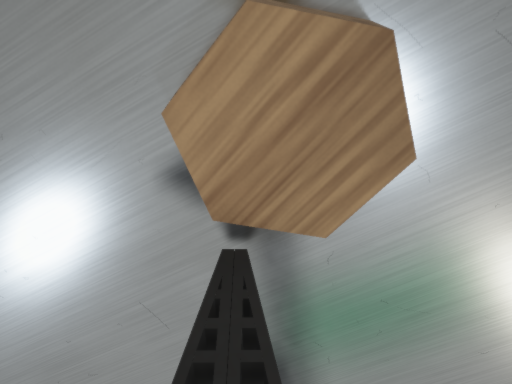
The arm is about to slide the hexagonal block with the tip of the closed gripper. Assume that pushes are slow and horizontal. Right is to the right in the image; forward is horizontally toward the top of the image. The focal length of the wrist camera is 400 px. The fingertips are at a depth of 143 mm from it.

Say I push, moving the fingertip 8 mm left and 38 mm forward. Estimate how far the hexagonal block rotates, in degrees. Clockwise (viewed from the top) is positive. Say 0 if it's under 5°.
24

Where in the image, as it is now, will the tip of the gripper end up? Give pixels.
(205, 162)

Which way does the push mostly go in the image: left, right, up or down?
up
